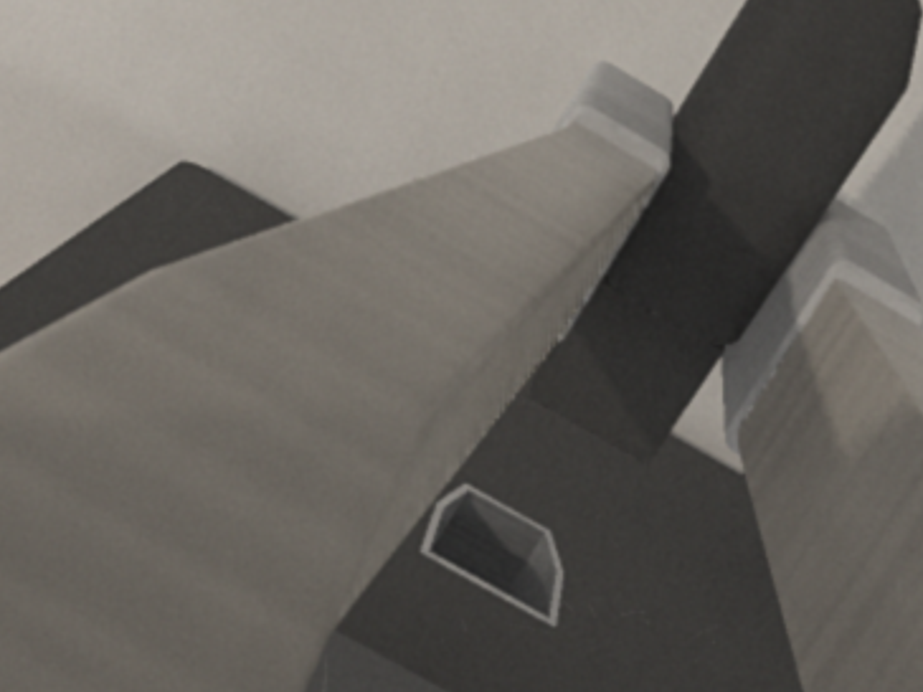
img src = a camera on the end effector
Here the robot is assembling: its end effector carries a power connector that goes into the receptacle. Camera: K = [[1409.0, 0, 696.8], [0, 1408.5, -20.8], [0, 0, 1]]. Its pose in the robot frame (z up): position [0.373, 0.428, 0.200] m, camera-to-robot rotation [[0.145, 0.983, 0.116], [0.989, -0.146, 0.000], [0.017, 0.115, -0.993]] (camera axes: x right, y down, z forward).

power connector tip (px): (598, 392)
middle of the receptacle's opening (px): (498, 546)
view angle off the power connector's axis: 59°
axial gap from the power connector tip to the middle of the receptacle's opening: 21 mm
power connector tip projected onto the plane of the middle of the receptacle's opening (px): (491, 564)
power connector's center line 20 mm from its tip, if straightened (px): (704, 222)
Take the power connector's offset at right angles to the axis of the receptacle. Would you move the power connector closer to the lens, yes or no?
No
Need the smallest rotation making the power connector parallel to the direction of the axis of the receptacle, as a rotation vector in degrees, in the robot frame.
[-6, -7, -1]
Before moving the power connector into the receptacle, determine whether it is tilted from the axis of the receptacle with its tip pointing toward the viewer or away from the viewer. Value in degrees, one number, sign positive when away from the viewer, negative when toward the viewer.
10
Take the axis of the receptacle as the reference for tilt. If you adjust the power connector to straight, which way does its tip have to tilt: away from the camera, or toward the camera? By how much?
Toward the camera, 10 degrees
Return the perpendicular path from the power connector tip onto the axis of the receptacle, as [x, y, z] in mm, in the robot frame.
[0.2, 0.2, -3.7]
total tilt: 10°
